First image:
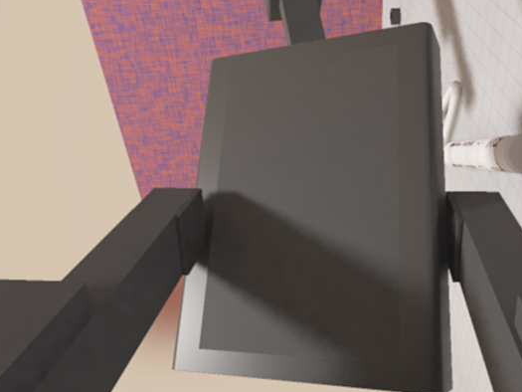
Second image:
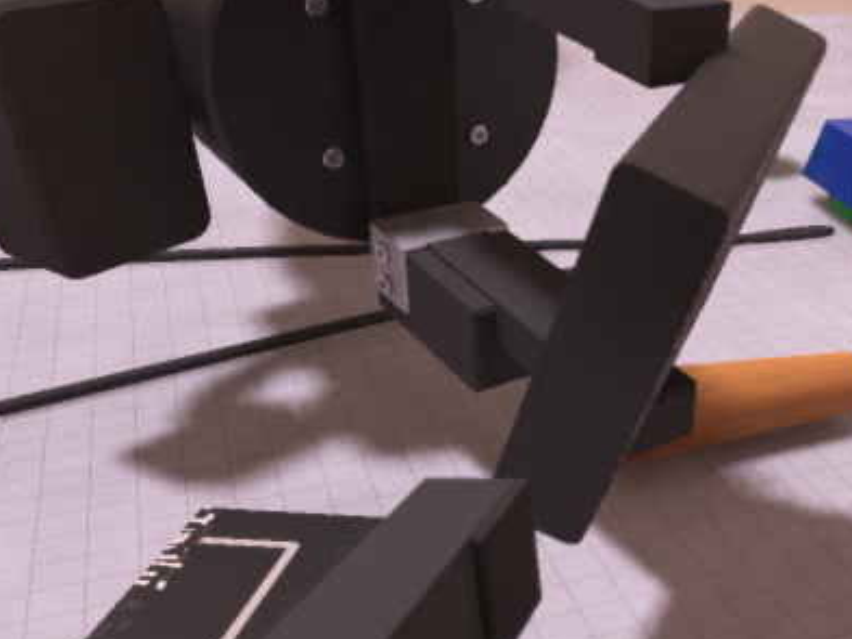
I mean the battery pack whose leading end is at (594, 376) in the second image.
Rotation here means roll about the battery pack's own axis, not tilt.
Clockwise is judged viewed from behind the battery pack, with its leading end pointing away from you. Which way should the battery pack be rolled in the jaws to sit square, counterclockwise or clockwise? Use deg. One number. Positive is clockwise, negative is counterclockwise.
18

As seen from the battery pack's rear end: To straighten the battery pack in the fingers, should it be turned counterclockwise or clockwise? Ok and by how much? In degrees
18° clockwise

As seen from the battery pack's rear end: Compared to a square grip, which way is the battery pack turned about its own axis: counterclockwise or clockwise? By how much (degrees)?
18° counterclockwise

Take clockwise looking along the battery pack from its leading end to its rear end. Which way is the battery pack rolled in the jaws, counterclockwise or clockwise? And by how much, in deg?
18° clockwise
